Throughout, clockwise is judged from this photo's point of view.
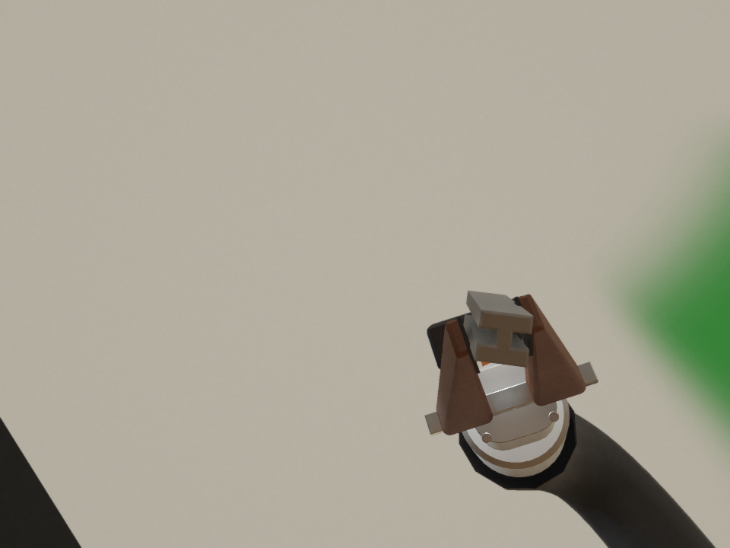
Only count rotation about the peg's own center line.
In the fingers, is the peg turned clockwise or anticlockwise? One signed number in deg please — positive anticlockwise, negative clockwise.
-26

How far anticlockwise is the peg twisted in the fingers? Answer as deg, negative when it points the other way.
-26
